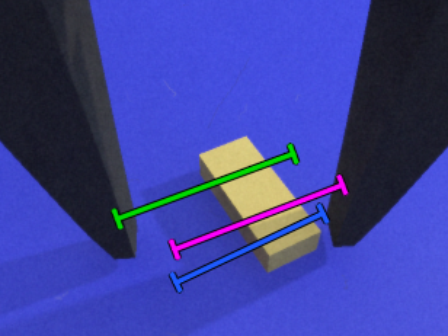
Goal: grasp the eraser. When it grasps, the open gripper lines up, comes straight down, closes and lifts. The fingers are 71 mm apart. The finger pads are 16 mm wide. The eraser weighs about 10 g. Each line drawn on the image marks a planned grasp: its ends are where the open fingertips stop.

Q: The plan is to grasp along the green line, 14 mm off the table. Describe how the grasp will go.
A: The fingers miss it, and close on air.
